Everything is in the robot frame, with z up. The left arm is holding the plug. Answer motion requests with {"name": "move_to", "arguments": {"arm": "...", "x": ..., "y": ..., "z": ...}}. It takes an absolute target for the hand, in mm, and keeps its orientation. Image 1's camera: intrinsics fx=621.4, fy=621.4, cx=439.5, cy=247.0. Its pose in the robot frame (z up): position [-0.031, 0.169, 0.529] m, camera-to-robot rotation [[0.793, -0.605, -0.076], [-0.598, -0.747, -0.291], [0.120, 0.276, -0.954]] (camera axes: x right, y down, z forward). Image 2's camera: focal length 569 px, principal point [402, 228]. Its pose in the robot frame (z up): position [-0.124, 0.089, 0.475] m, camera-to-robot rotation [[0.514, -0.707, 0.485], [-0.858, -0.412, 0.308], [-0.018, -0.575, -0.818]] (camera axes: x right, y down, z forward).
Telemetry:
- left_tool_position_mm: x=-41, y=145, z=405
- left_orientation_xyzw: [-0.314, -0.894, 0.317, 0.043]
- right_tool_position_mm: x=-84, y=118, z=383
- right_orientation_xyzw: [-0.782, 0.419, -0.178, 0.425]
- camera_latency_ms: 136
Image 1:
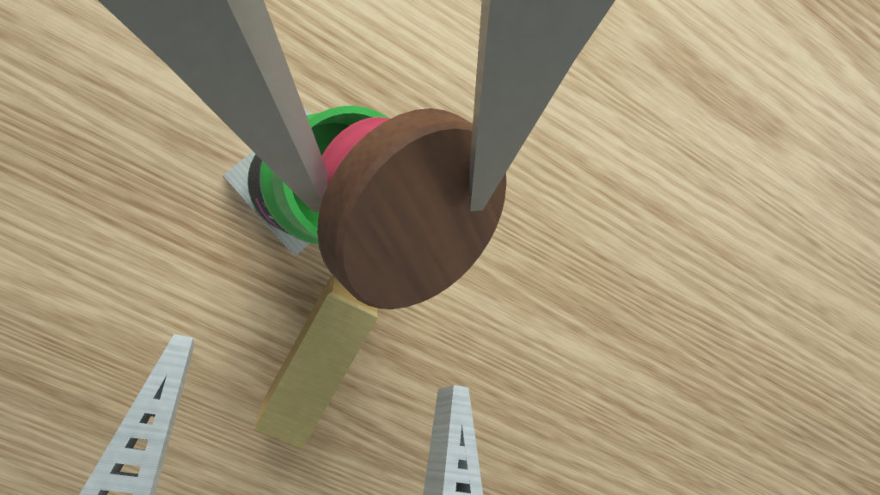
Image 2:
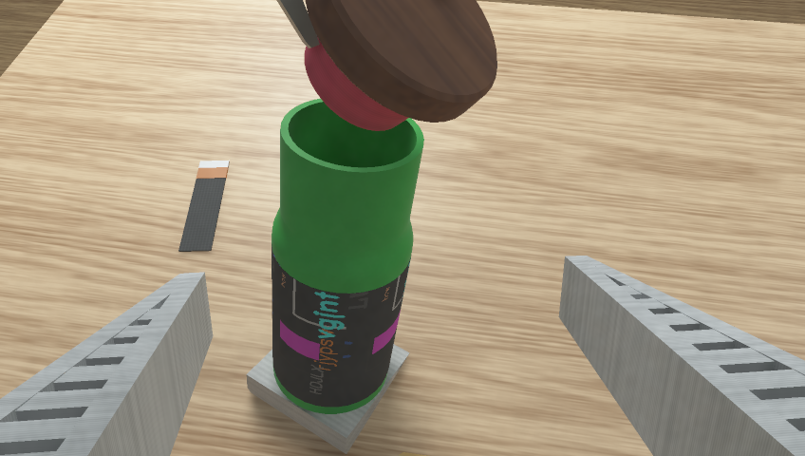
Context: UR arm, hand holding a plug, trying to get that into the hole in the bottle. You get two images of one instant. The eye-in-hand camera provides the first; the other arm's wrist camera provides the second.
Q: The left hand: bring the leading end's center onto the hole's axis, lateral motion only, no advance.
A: {"name": "move_to", "arguments": {"arm": "left", "x": -41, "y": 145, "z": 405}}
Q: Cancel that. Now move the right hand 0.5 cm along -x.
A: {"name": "move_to", "arguments": {"arm": "right", "x": -89, "y": 118, "z": 383}}
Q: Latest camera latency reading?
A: 136 ms
